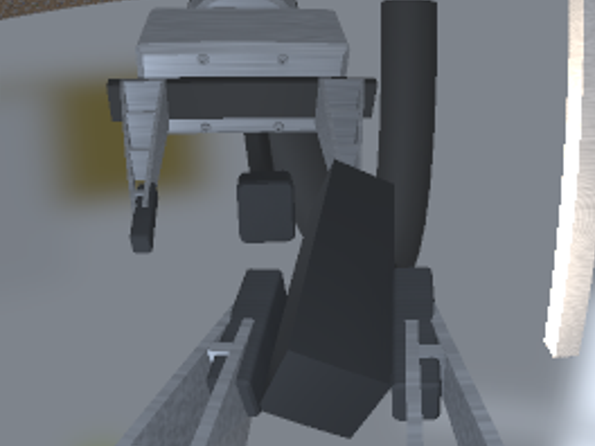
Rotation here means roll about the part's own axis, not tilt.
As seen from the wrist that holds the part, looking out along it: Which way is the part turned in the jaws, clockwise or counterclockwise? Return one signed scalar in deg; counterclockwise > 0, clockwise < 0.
-27
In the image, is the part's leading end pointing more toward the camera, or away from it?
away
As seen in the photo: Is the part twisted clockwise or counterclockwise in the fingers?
clockwise
